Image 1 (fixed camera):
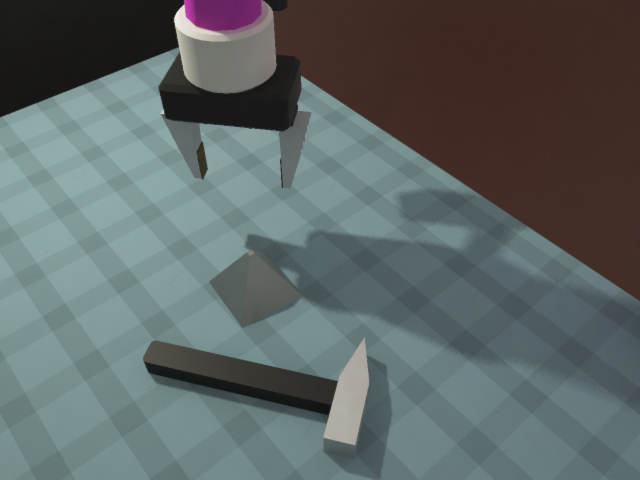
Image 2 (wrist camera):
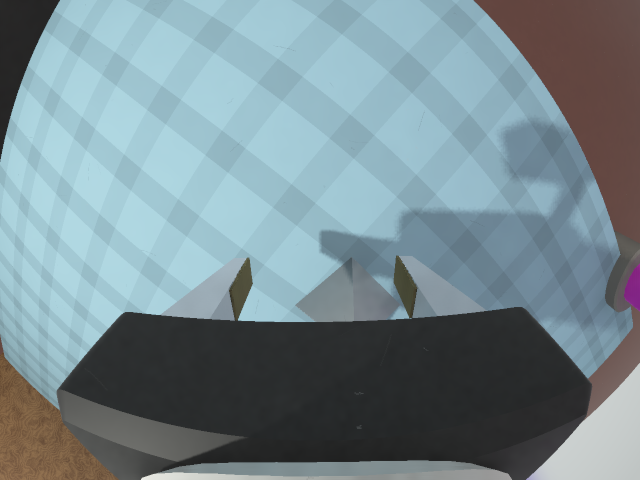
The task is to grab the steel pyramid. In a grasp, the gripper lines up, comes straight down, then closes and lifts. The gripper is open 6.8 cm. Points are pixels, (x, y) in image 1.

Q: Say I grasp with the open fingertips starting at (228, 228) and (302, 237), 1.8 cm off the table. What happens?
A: The fingers miss it, and close on air.
